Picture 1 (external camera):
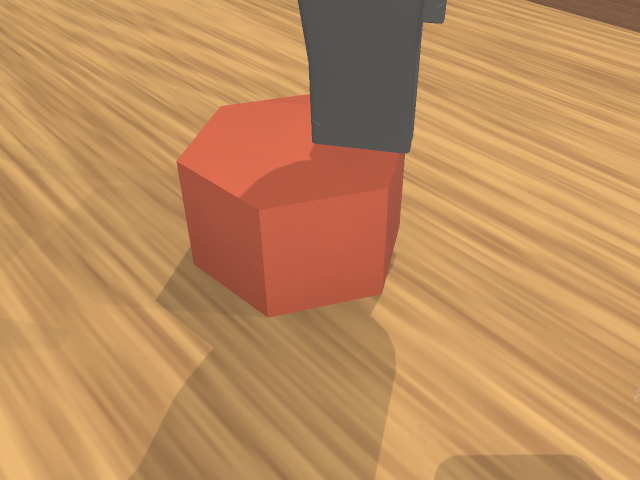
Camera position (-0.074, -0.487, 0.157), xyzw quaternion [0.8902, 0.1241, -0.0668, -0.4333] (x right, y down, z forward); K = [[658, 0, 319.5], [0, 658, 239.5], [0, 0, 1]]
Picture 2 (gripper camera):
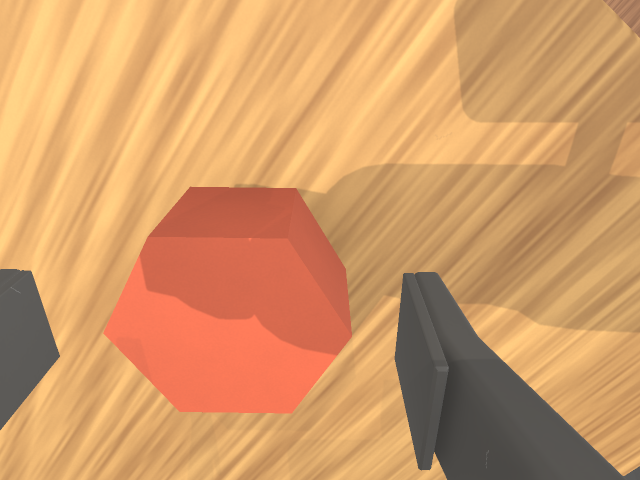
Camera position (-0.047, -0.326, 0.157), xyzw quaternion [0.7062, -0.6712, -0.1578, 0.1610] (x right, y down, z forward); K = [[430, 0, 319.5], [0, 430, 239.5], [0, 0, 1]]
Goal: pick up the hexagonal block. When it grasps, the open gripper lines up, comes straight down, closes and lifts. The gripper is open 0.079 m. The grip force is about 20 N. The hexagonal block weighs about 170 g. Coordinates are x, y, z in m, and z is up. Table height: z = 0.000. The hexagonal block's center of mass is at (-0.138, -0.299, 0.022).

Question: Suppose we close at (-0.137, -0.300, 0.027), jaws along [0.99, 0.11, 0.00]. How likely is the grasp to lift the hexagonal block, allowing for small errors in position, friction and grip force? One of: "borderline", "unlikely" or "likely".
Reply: likely
